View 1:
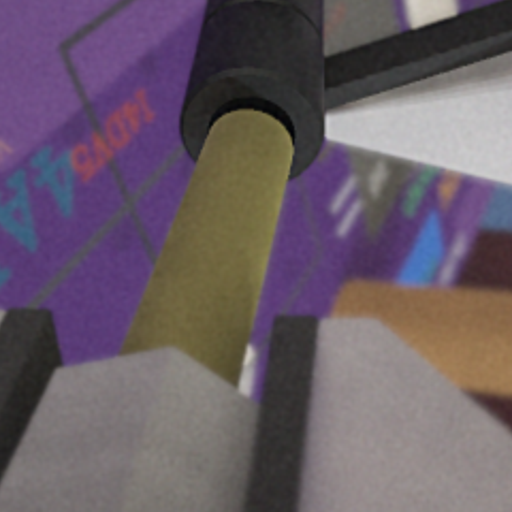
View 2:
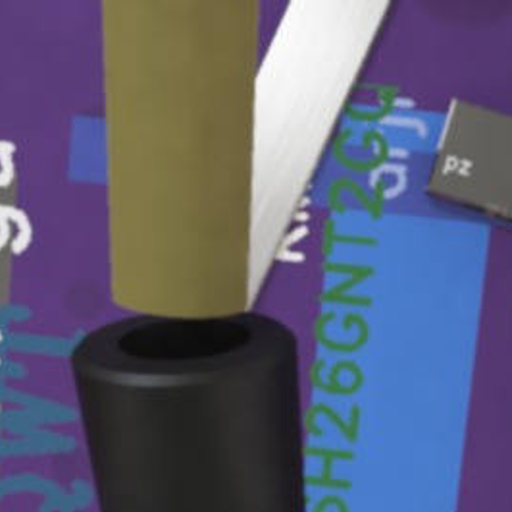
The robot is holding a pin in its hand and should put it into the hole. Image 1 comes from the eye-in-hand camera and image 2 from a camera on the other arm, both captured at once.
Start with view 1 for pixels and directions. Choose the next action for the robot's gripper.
Swing the pin's tail end 6° to the right and 4° further from the camera, pivoting on its tip. Then slide it straight in.
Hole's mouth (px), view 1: (251, 133)
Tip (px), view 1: (250, 148)
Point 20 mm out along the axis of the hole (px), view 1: (231, 315)
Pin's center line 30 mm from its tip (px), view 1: (152, 453)
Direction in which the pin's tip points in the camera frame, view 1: [0.05, -0.55, 0.84]
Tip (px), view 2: (181, 300)
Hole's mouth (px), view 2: (185, 337)
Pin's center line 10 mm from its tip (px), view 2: (182, 87)
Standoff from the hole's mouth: 2.0 mm
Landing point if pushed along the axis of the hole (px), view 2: (186, 337)
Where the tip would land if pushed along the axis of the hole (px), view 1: (251, 133)

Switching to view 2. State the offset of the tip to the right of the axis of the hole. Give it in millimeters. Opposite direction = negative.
0.0
